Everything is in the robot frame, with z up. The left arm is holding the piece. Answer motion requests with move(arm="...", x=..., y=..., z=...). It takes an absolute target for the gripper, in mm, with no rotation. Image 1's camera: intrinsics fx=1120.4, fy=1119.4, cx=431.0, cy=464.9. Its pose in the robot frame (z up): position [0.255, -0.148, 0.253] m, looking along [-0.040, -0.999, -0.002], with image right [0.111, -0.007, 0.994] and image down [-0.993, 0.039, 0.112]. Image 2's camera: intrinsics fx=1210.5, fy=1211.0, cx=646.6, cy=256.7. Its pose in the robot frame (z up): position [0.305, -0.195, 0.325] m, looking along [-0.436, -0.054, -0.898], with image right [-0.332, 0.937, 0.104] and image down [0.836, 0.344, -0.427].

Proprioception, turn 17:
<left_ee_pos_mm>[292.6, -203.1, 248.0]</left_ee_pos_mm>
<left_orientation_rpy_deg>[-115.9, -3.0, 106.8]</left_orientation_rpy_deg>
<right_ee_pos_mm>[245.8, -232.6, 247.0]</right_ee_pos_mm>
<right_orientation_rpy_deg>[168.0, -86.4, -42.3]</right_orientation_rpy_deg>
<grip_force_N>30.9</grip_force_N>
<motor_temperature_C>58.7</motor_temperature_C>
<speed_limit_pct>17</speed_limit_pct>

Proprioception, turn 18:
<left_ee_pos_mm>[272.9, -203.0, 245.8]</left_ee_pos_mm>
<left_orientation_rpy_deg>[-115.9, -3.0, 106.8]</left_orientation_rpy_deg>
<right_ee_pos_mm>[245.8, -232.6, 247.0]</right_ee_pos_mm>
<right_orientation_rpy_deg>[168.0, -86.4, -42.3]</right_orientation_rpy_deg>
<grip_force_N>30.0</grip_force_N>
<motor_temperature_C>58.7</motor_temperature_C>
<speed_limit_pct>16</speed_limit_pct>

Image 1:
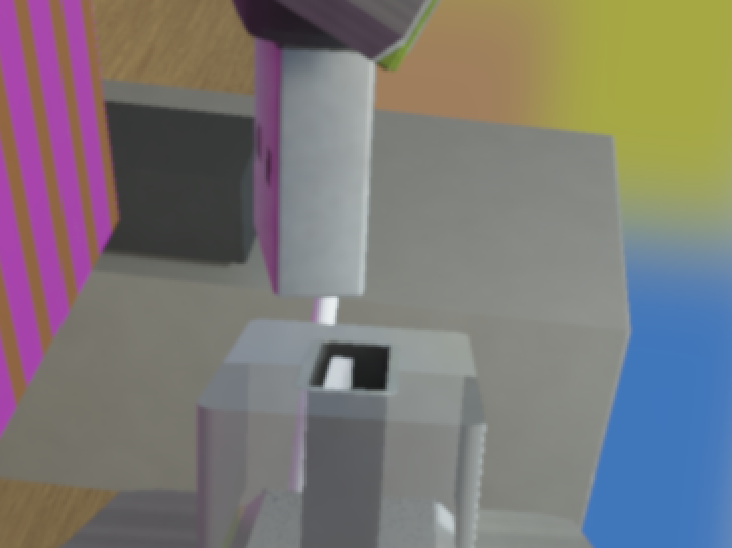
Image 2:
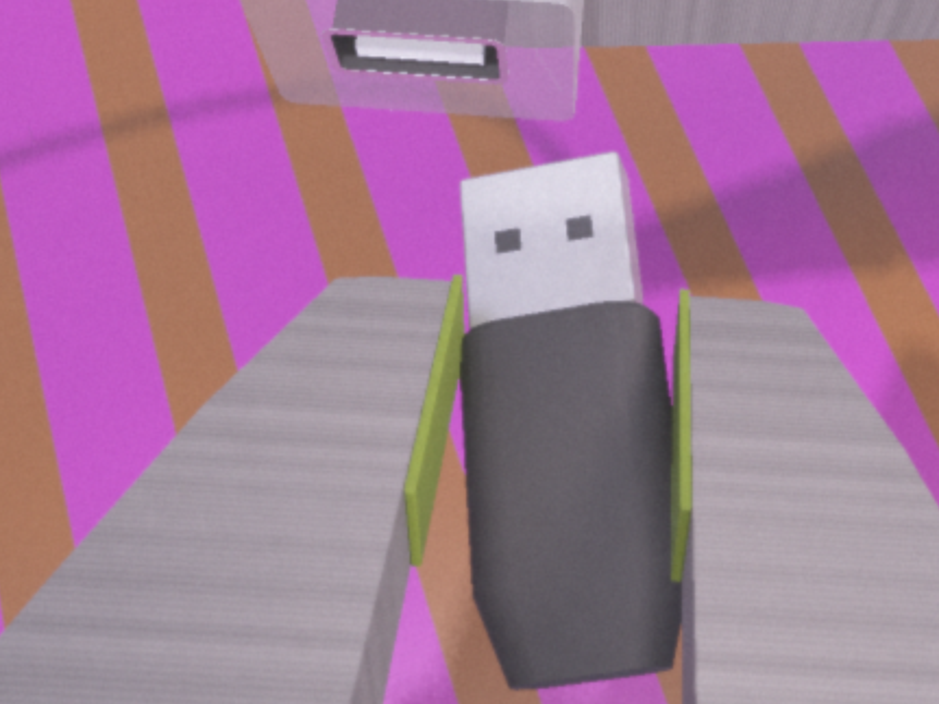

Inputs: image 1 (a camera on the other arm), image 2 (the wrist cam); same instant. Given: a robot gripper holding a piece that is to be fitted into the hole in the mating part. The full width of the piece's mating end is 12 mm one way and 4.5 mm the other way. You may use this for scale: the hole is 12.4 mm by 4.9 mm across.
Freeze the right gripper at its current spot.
move(arm="right", x=245.8, y=-232.6, z=247.0)
